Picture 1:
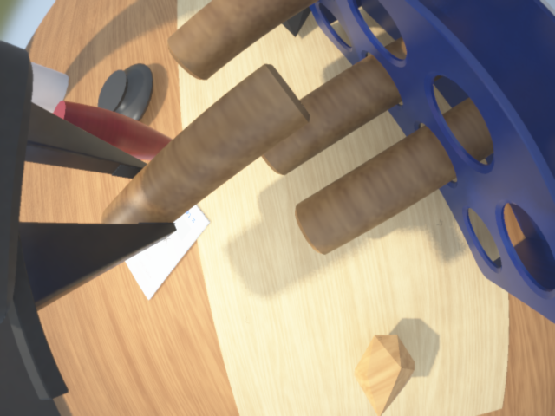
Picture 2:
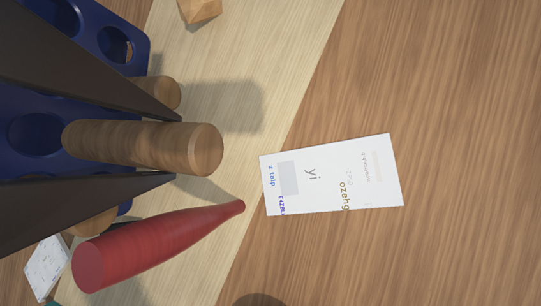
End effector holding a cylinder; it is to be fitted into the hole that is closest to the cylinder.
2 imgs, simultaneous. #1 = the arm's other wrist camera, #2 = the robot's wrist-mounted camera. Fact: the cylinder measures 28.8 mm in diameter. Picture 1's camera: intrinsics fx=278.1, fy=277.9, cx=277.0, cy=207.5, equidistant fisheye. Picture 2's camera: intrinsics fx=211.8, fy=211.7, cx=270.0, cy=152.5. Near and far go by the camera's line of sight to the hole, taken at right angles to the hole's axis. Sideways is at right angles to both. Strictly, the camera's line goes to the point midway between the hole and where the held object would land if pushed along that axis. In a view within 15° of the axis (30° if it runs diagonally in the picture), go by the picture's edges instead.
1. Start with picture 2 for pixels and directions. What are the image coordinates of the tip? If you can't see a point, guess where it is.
(85, 139)
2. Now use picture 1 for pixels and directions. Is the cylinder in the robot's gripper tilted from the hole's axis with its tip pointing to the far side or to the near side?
far side
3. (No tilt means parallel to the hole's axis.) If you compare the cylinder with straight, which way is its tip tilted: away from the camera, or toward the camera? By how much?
Away from the camera, 2 degrees
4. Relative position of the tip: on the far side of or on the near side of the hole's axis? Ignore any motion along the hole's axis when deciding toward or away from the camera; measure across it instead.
far side
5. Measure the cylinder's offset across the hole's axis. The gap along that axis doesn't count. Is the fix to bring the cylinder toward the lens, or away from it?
Toward the lens, 5 mm.
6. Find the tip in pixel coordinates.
(291, 89)
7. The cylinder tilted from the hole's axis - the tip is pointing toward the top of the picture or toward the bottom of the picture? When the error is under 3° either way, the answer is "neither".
neither
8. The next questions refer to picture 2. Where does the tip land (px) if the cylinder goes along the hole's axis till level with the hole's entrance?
(52, 135)
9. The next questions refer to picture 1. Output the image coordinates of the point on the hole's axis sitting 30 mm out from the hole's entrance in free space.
(309, 66)
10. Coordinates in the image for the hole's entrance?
(375, 25)
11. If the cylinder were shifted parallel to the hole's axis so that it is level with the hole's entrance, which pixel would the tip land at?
(377, 36)
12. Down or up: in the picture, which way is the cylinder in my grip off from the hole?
down
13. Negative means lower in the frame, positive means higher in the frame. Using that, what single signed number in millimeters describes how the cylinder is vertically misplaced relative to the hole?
-4 mm
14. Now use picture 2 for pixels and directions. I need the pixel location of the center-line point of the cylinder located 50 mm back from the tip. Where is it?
(133, 143)
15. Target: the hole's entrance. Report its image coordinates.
(42, 134)
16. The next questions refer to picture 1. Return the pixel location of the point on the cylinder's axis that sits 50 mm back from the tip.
(196, 163)
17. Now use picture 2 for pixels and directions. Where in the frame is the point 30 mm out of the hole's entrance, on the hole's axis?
(65, 137)
